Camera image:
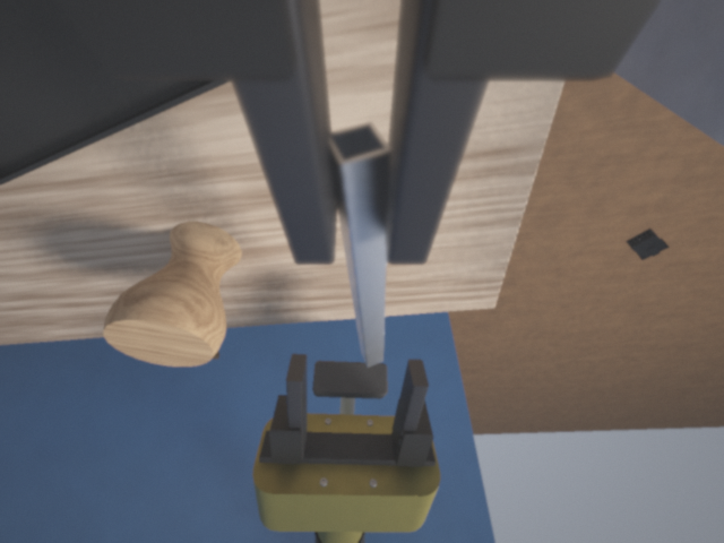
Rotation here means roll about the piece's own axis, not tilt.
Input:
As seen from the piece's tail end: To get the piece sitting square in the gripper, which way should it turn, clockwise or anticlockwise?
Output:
clockwise
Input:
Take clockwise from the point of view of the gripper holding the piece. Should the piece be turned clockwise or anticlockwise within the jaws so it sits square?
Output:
clockwise
